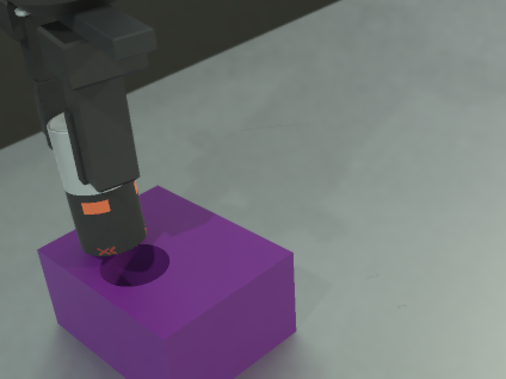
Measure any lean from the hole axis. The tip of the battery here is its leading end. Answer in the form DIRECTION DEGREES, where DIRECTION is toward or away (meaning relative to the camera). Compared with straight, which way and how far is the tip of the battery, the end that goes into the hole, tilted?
toward 5
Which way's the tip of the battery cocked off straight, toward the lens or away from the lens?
Toward
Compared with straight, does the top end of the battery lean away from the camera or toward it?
away
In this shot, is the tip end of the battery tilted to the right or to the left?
It's tilted to the right.
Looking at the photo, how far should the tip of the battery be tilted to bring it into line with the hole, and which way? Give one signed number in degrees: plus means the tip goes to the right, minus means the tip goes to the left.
-2°
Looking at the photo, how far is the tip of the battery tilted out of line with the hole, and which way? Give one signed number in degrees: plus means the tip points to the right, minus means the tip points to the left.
2°
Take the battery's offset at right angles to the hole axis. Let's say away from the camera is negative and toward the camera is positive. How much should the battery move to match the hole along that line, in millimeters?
+13.8 mm
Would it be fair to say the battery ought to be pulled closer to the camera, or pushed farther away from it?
pulled
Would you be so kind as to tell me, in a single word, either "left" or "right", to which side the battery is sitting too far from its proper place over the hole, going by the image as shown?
left
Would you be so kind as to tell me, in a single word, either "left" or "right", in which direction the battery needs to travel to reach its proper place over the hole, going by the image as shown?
right
